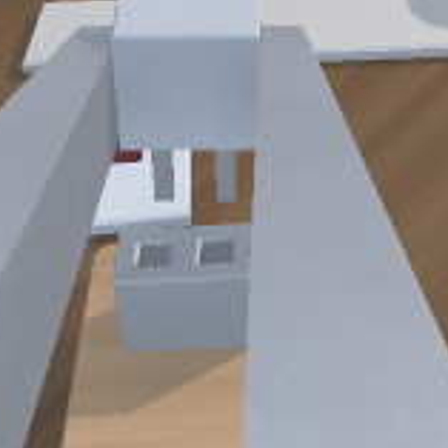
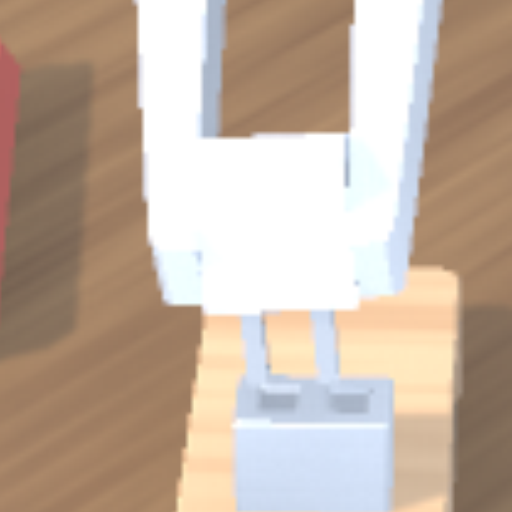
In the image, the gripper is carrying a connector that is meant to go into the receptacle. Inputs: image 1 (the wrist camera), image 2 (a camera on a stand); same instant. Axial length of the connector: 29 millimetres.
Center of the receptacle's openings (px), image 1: (184, 251)
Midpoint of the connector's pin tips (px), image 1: (195, 194)
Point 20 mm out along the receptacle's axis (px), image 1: (165, 130)
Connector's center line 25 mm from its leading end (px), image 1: (188, 42)
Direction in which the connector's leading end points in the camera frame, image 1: [0.00, 0.82, 0.57]
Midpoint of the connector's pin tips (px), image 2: (294, 378)
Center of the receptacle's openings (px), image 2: (313, 399)
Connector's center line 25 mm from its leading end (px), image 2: (273, 188)
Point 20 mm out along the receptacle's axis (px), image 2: (311, 255)
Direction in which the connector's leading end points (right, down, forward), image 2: [0.05, 0.87, 0.49]
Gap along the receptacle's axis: 5.8 mm
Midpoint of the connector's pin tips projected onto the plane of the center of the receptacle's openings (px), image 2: (295, 420)
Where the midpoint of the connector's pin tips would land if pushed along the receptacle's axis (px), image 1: (200, 228)
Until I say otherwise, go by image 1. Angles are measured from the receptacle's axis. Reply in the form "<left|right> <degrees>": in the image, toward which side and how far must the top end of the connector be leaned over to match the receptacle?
left 4
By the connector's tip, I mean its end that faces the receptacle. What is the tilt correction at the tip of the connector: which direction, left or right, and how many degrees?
Right, 4°
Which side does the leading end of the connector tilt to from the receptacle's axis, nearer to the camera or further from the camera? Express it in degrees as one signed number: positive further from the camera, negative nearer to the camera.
4
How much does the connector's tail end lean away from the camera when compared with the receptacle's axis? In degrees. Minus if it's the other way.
-4
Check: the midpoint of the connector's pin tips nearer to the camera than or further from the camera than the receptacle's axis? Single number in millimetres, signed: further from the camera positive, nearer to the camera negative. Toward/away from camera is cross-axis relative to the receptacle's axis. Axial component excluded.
3.8
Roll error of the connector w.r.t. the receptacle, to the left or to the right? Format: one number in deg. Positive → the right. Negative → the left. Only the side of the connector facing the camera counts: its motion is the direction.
0
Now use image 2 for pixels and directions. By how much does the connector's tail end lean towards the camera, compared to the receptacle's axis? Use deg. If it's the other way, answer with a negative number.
-3
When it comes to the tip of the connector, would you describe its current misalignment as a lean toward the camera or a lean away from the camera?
Toward
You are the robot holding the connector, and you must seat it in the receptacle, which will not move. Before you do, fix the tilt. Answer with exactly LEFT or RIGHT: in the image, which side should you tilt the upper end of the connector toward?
RIGHT
